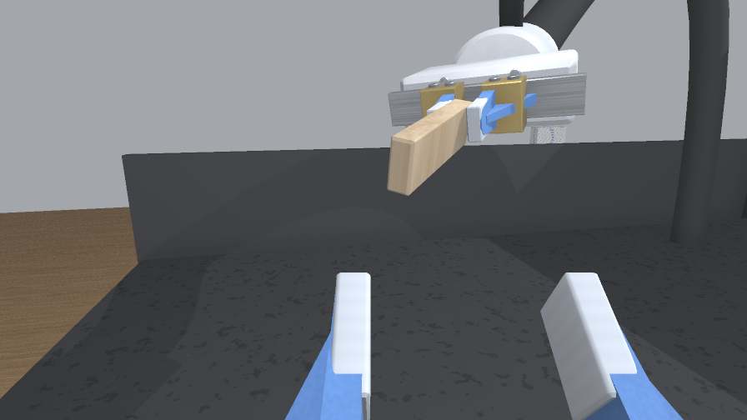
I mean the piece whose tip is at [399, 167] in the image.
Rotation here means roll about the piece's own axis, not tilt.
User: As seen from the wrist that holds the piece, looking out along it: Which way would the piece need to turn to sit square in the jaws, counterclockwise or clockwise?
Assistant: Clockwise

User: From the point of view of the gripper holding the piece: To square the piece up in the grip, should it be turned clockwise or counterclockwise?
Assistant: Clockwise

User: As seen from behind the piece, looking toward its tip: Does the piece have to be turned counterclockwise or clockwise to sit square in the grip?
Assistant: Clockwise

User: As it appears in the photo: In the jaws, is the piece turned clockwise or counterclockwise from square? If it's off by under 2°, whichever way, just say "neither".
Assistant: Clockwise
